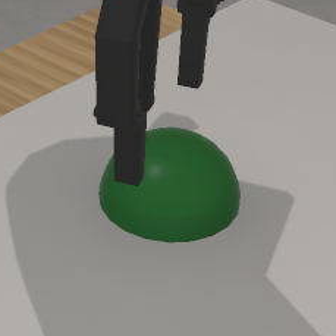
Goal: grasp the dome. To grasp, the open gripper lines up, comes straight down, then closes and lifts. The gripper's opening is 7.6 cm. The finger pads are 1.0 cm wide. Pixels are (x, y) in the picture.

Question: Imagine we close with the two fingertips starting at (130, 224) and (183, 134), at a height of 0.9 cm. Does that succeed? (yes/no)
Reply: yes
